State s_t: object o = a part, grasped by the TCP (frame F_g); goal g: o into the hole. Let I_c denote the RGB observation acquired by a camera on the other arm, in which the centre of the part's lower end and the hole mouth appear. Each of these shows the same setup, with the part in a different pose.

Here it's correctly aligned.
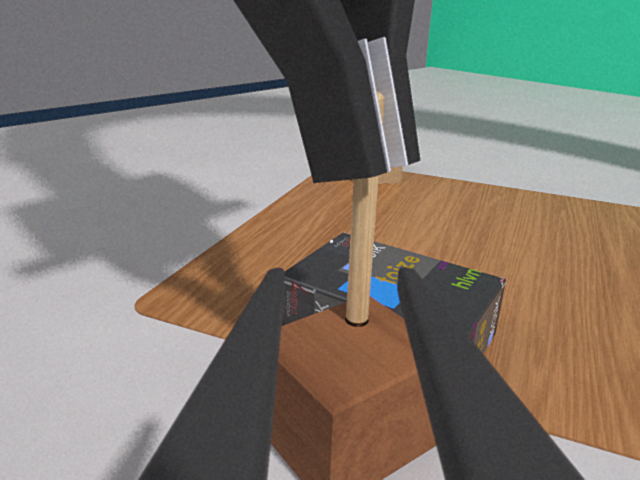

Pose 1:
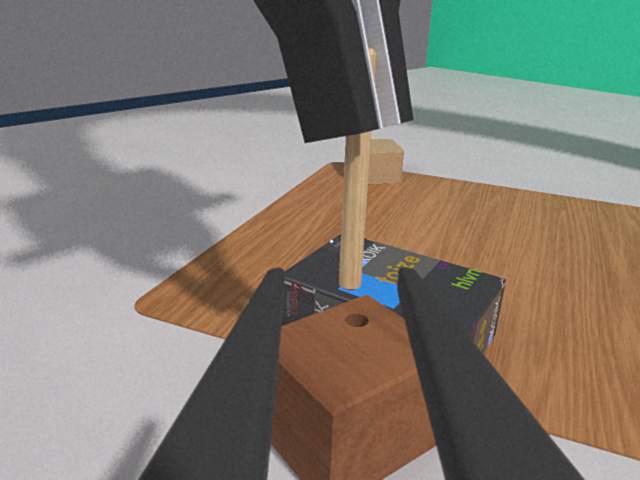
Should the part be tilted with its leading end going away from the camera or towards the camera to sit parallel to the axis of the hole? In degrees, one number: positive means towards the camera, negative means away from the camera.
0
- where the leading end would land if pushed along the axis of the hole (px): (348, 316)

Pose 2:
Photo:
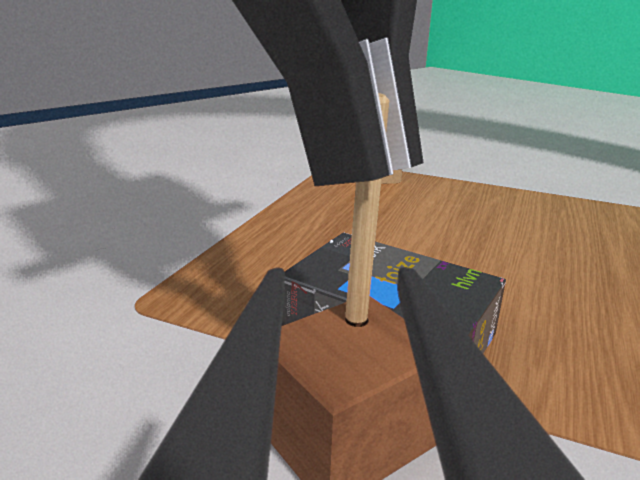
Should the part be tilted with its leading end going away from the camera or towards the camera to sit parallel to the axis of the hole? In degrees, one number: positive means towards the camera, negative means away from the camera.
+3
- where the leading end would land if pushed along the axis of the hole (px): (356, 319)

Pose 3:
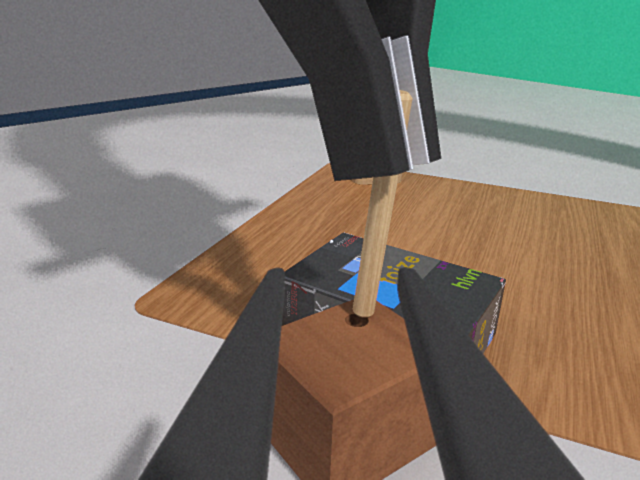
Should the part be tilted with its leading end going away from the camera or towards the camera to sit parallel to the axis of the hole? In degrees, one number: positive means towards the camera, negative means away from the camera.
+2
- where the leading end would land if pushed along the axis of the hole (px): (362, 315)

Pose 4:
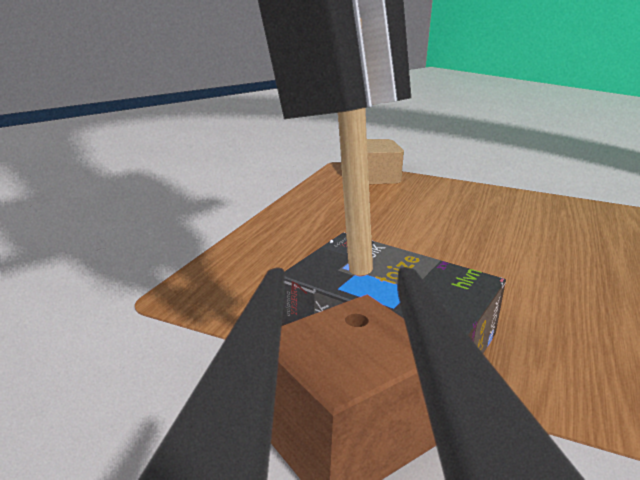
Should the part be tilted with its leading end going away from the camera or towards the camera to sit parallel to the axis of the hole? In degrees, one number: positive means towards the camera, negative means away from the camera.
+6
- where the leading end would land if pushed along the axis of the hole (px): (357, 329)

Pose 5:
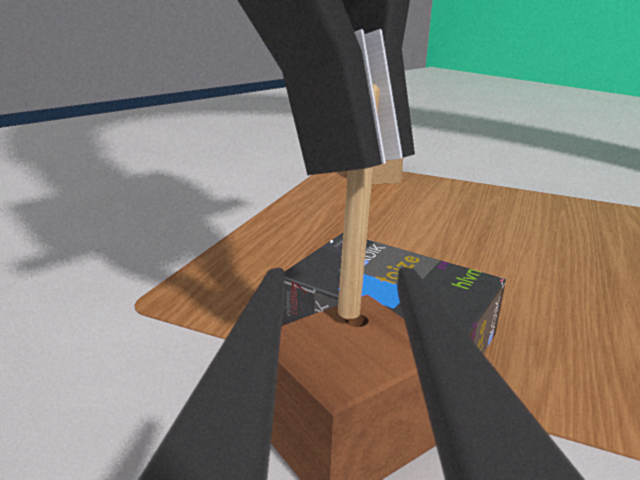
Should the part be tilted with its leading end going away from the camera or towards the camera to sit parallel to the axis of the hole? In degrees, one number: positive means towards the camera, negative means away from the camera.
-1
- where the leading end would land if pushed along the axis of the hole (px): (348, 321)
